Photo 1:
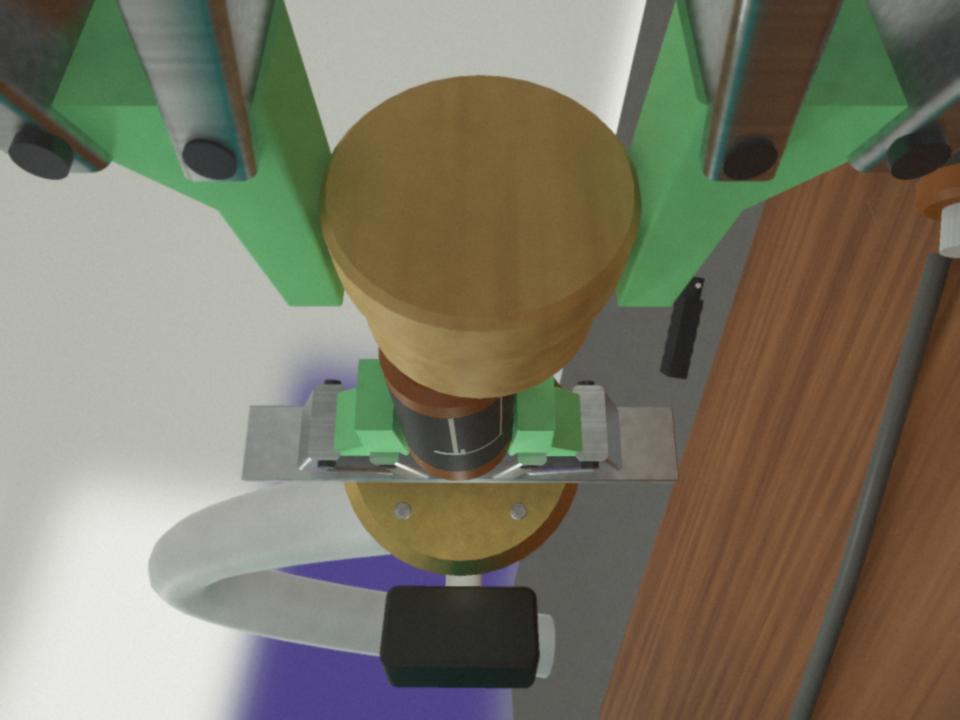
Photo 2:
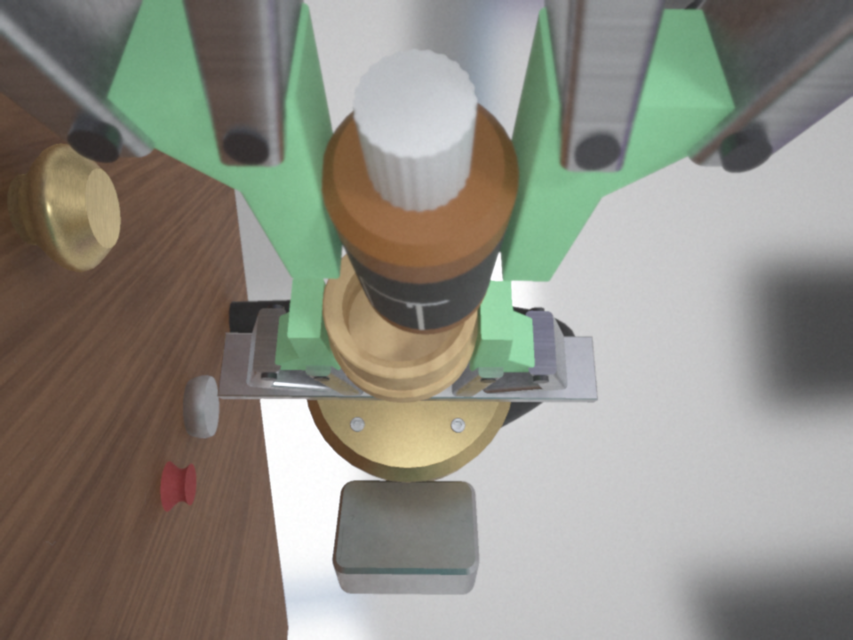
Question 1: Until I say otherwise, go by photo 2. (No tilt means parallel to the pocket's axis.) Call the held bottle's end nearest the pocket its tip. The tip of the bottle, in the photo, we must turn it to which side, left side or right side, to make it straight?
left
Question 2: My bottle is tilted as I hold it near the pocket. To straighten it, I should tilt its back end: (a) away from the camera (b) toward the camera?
a
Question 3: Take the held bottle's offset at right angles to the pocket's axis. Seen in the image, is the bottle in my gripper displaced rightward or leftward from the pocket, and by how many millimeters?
Rightward, 6 mm
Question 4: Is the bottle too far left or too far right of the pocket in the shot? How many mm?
Right, 6 mm
